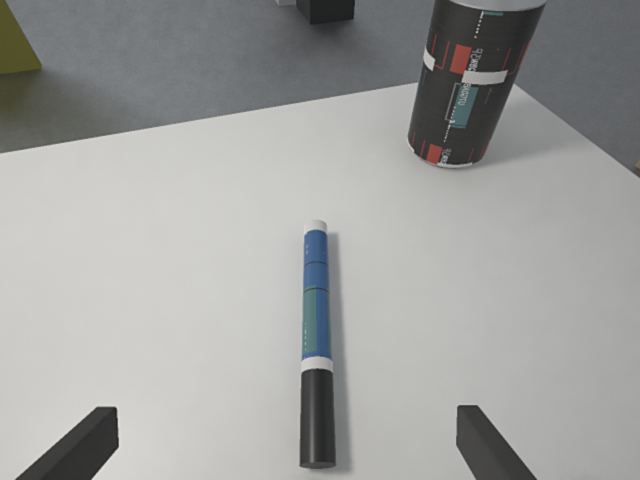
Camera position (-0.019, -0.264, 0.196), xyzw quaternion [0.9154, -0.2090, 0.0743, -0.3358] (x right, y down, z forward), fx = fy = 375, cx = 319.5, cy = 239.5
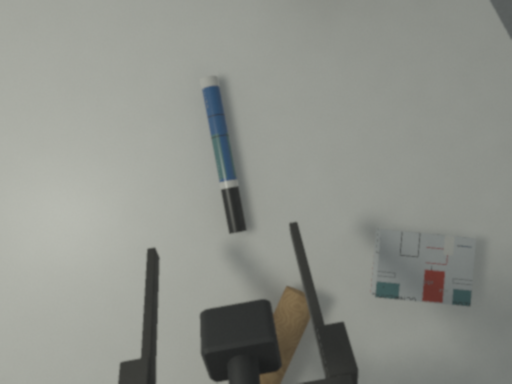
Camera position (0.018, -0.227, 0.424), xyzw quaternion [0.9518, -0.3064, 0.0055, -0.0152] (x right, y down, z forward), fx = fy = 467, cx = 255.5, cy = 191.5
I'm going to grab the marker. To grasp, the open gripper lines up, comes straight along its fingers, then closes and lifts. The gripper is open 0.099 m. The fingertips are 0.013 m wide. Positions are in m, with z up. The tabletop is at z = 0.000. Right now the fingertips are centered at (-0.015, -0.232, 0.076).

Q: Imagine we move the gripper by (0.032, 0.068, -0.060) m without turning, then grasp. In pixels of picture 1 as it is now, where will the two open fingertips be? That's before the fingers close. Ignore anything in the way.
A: (212, 305) and (392, 304)

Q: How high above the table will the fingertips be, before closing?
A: 0.016 m

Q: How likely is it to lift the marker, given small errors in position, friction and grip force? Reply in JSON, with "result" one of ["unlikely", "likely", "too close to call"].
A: {"result": "unlikely"}
